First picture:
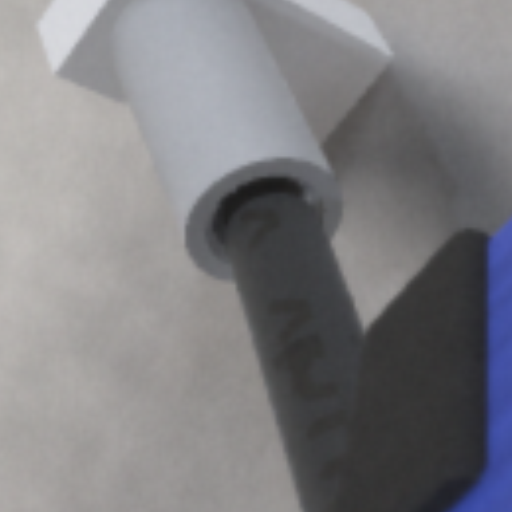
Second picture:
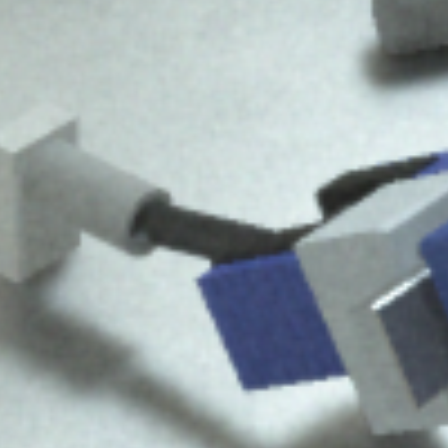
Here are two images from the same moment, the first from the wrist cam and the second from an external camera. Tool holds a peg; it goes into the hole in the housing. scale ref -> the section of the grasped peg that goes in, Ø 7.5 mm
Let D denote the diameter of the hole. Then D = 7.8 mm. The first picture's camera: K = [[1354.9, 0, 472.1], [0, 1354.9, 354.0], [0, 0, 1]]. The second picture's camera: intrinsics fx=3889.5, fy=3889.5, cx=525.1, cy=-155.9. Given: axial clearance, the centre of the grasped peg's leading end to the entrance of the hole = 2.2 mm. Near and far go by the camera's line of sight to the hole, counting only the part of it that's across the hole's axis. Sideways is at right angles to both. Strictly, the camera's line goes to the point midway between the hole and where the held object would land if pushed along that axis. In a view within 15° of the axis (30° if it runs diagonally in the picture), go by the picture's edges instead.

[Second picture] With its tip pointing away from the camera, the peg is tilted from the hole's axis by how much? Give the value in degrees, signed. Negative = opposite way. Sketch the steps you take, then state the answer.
Tip at (160, 224)
10 mm back along its center line: (205, 236)
If it were straight, that would be at (204, 246)
The difference has a component of 2.7 px nearer to the camera
At about 3.34 px/mm, that's 2.7 / 3.34 = 0.8 mm
Its rear end leans asin(0.8 / 10) = 5° that way, so its tip points further from the camera
Answer: +5
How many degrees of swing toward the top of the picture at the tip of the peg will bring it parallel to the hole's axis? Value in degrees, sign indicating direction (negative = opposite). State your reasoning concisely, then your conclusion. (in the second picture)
Tip at (160, 224)
10 mm back along its center line: (205, 236)
If it were straight, that would be at (204, 246)
The difference has a component of 10.1 px toward the top of the picture
At about 6.01 px/mm, that's 10.1 / 6.01 = 1.7 mm
Its rear end leans asin(1.7 / 10) = 10° that way, so its tip points toward the bottom of the picture
Answer: +10
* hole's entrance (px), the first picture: (265, 223)
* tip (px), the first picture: (274, 235)
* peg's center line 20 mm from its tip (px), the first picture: (334, 412)
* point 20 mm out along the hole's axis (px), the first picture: (354, 419)
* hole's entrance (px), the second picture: (148, 223)
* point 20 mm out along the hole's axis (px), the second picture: (236, 267)
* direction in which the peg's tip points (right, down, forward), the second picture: [-0.81, -0.13, 0.57]
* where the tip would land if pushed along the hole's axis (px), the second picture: (150, 220)
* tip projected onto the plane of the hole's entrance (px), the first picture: (265, 216)
